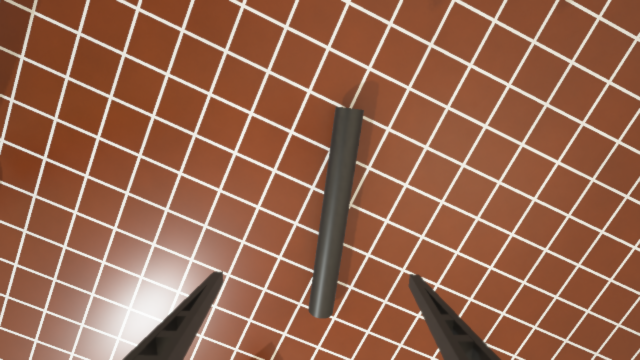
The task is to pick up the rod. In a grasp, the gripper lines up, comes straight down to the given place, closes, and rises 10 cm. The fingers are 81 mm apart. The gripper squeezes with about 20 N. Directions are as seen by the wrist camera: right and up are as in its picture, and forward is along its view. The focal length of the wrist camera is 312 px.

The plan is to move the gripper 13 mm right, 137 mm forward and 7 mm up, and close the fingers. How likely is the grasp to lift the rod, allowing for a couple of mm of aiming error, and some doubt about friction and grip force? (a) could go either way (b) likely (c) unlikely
a

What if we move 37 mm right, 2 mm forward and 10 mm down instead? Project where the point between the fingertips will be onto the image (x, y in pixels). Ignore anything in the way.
(399, 299)

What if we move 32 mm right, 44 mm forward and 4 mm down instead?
(373, 262)
